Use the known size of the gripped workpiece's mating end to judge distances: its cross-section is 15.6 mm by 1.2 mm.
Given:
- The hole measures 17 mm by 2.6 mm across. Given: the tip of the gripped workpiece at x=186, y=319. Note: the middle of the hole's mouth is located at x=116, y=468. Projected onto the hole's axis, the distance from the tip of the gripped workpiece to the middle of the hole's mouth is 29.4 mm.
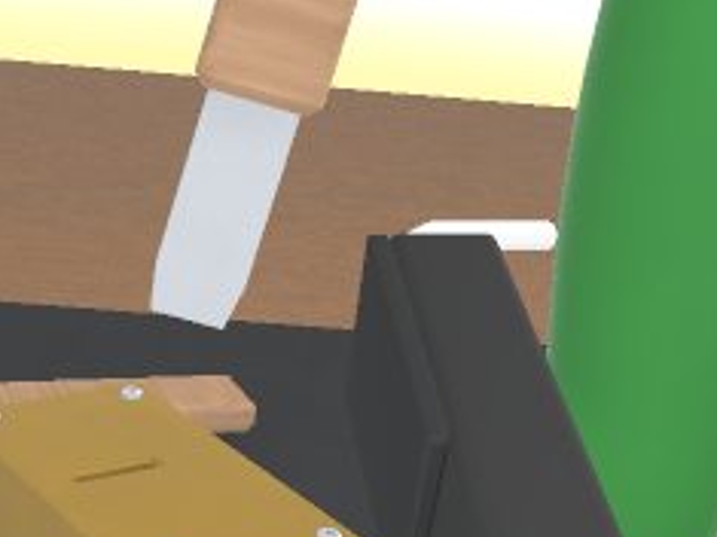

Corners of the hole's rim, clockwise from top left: x=71, y=473, x=152, y=457, x=160, y=463, x=78, y=480
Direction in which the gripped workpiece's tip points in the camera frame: [-0.28, 0.93, 0.25]
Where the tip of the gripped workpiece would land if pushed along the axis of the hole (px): x=168, y=473

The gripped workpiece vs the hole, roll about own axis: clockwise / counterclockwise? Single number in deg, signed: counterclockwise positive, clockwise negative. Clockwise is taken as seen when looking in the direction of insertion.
-30

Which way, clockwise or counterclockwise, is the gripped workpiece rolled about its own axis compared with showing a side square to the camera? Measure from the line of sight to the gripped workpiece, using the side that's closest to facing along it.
Counterclockwise

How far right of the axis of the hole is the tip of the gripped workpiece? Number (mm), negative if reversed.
9

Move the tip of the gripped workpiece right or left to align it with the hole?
Left

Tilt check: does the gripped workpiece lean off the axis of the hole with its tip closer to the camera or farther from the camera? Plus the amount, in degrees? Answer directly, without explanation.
8 degrees closer

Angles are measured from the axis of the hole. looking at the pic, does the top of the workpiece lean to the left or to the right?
right

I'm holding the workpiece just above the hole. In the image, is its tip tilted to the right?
No
